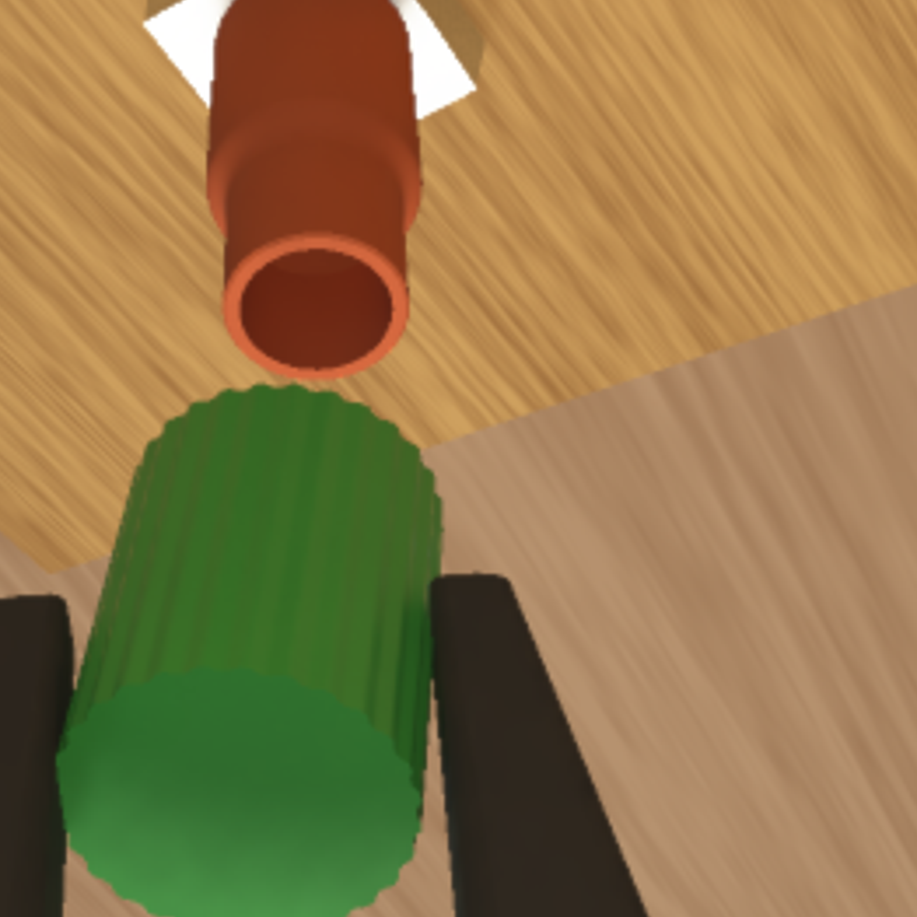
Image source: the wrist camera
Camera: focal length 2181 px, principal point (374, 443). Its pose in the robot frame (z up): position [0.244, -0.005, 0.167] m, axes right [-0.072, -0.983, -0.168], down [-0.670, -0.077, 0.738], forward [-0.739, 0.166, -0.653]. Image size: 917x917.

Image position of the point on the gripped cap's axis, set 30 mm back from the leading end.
(238, 794)
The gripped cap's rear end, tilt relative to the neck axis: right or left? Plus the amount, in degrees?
Left, 6 degrees
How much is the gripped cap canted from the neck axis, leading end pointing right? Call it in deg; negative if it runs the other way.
6
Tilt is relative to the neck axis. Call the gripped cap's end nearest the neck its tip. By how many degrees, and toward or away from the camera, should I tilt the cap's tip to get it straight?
6 degrees, toward the camera.
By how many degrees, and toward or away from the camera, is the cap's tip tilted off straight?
6 degrees, away from the camera.
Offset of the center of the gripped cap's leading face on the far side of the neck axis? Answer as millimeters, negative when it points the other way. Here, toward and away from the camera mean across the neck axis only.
-9
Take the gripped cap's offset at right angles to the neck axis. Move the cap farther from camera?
Yes
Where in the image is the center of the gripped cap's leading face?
(286, 514)
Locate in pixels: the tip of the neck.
(316, 310)
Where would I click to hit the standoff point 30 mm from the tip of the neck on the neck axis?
(319, 542)
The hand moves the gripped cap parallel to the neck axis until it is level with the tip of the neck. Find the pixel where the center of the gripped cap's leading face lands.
(287, 232)
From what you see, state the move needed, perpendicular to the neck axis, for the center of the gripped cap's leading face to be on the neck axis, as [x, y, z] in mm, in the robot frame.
[-8.9, -1.9, 0.6]
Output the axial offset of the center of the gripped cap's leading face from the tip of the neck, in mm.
36 mm
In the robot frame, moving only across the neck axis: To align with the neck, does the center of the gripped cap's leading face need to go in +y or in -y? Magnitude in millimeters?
-y, 2 mm
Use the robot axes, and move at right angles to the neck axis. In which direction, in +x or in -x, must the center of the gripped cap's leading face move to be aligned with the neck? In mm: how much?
-x, 9 mm
